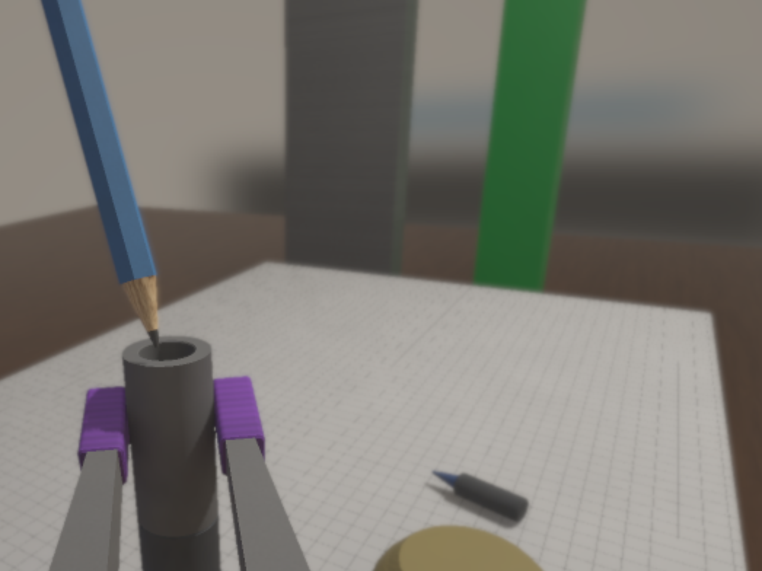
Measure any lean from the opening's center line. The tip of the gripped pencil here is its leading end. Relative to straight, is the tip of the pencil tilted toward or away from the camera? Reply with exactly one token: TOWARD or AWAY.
TOWARD

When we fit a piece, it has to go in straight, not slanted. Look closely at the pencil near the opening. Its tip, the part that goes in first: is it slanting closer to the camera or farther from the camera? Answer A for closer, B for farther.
A

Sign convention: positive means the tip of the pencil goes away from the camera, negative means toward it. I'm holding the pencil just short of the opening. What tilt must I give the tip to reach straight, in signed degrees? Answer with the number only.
17.4

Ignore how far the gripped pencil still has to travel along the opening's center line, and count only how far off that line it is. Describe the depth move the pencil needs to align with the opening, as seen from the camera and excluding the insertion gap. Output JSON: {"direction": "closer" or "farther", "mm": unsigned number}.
{"direction": "farther", "mm": 7.4}

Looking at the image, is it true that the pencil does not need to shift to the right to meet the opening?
No

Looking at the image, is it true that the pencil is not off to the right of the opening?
Yes

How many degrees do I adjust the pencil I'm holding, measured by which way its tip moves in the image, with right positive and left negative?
-11.4°

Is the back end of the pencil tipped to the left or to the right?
left

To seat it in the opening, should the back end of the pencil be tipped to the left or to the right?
right
